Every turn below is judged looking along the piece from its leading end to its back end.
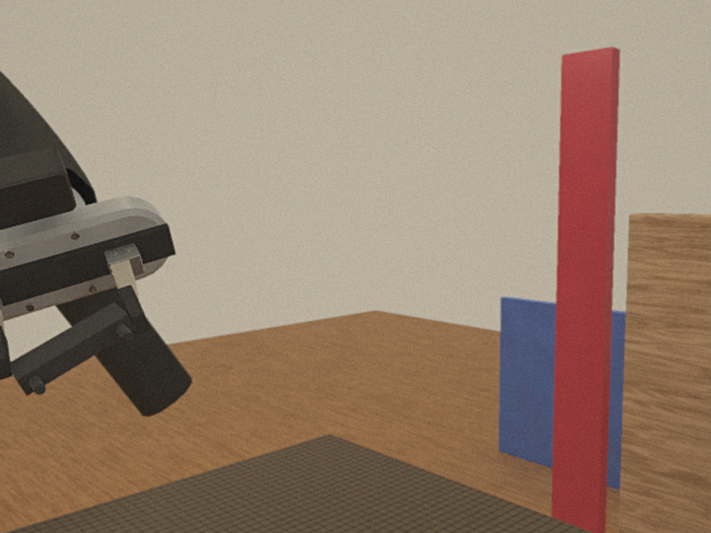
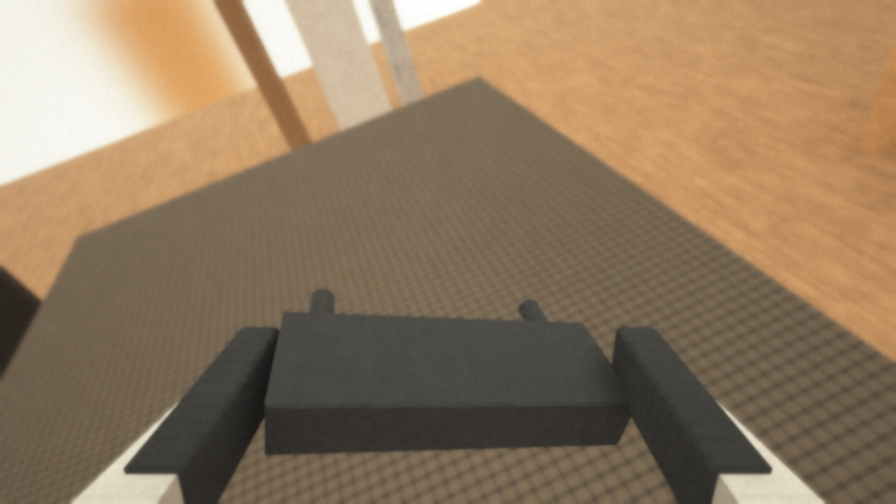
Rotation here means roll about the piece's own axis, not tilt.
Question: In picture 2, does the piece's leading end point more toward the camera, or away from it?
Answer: away

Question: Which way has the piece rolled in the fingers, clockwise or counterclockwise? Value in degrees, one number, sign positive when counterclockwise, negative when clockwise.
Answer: 10
